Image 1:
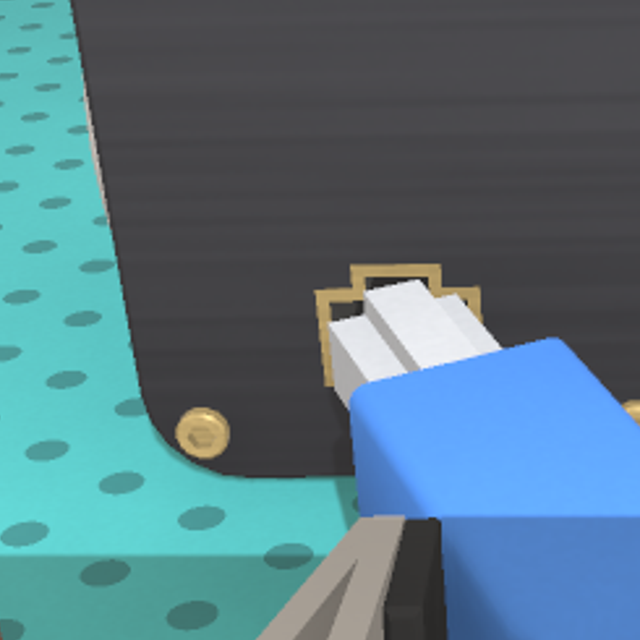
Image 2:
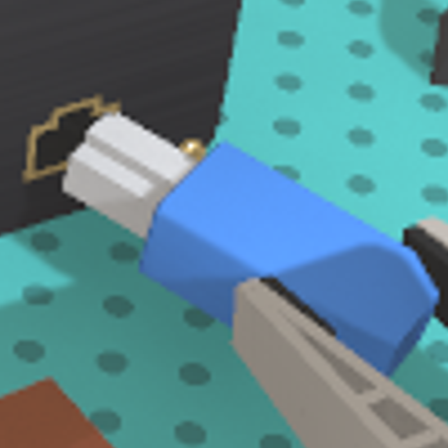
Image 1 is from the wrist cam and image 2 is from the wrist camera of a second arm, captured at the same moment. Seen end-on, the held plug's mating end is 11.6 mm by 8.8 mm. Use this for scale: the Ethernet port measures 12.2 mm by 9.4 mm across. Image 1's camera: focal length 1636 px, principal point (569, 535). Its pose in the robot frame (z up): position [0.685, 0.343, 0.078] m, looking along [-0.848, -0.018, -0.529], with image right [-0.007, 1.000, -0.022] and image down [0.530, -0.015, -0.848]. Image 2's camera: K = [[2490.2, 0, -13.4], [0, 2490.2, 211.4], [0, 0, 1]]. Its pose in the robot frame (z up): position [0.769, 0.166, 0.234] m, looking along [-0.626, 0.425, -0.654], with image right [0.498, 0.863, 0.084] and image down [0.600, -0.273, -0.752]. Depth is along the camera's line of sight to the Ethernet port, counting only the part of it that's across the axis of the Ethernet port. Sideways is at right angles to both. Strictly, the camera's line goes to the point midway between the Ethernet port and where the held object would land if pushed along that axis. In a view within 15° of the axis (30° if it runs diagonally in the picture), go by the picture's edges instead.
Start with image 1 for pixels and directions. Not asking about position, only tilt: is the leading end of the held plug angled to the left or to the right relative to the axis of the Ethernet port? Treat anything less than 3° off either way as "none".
Left

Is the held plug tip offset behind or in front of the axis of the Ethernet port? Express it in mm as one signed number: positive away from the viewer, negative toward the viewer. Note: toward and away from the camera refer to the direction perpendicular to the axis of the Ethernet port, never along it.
-2
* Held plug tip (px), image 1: (394, 340)
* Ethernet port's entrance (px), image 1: (401, 337)
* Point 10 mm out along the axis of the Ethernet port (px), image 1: (390, 388)
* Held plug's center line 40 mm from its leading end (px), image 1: (598, 614)
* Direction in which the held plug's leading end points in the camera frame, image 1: [-0.43, -0.56, 0.71]
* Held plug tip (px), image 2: (88, 149)
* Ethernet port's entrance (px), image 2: (72, 141)
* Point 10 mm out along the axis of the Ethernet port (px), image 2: (110, 184)
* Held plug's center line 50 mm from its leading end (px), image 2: (401, 336)
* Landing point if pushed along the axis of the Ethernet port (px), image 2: (72, 132)
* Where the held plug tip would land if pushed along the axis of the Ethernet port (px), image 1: (398, 320)
